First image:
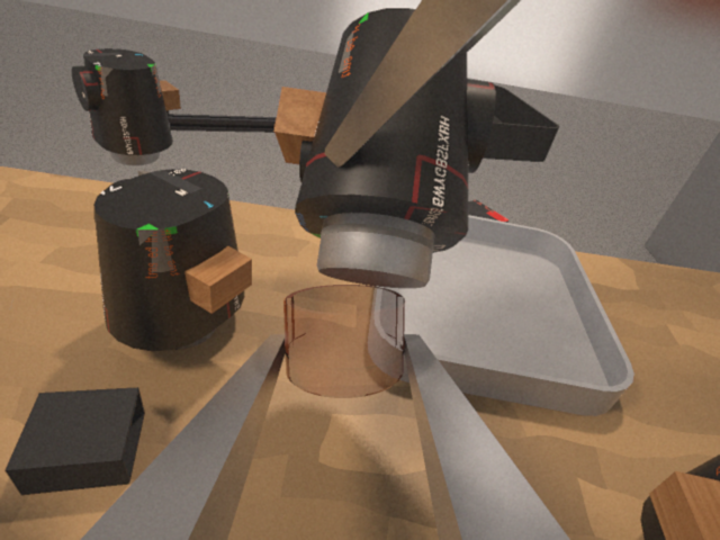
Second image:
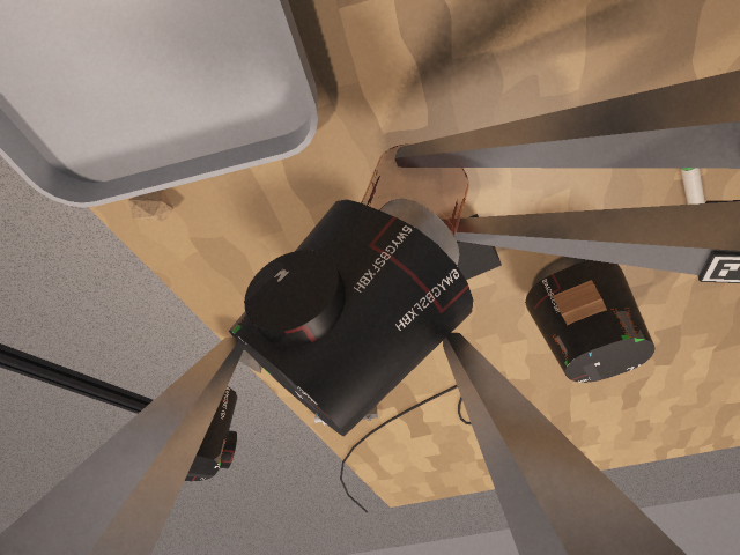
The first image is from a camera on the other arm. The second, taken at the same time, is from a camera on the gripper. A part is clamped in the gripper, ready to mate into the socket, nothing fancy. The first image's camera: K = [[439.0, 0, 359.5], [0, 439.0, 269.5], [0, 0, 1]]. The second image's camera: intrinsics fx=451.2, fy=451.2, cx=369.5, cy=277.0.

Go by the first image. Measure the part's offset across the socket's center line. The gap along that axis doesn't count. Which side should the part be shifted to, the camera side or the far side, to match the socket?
The far side, 10.6 mm.
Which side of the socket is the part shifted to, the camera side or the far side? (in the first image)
The camera side, 10.6 mm.
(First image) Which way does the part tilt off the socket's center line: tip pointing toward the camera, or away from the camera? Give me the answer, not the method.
toward
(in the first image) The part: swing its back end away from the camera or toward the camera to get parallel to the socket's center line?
toward
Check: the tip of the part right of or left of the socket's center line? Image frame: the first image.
right
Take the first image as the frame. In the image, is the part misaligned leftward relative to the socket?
No
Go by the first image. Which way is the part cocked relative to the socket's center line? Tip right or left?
left
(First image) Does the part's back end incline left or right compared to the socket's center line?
right
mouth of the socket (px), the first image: (344, 297)
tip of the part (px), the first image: (372, 278)
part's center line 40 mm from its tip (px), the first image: (390, 142)
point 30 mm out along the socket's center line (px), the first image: (344, 196)
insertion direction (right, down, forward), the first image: [0.00, 0.98, 0.19]
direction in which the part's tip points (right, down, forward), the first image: [-0.14, 0.98, -0.16]
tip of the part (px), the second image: (421, 234)
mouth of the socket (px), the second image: (405, 226)
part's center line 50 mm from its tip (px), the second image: (319, 344)
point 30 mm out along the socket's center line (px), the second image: (380, 298)
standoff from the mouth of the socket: 8.1 mm
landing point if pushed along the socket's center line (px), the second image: (428, 214)
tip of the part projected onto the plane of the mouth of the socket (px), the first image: (371, 307)
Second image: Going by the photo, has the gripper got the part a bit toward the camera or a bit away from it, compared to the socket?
A bit toward the camera, 11.6 mm.
